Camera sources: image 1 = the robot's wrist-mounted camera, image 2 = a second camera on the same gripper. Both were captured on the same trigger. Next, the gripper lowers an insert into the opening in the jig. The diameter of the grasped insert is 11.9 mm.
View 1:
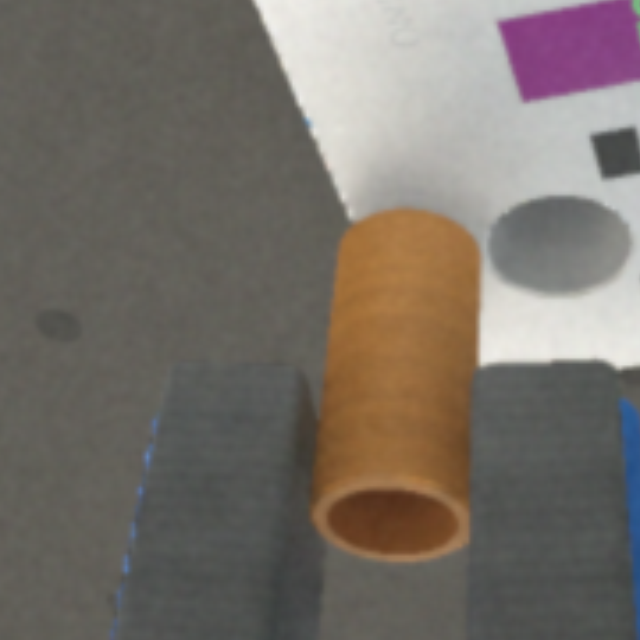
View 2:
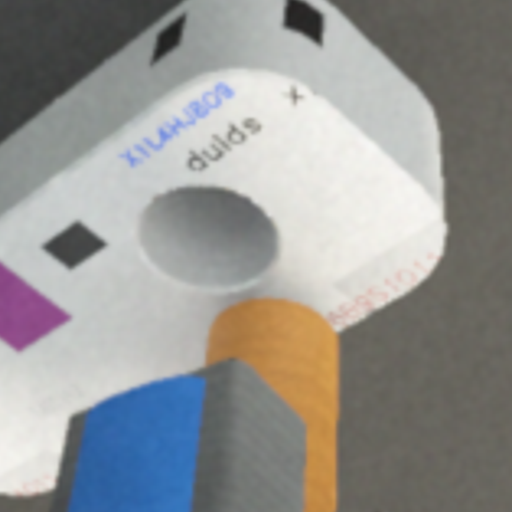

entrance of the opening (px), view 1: (559, 249)
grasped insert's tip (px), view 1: (410, 257)
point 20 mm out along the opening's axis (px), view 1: (567, 439)
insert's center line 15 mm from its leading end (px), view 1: (400, 398)
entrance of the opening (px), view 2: (207, 241)
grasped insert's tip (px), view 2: (272, 342)
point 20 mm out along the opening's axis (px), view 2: (183, 418)
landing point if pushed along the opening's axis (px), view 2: (273, 331)
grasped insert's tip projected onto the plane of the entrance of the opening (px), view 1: (411, 245)
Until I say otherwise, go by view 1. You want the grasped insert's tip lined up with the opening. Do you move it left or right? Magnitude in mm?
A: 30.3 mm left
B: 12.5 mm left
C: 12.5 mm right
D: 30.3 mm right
C
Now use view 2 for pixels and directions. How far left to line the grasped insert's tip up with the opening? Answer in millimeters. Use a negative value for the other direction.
6.7
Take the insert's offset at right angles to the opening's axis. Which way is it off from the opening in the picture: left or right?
Right
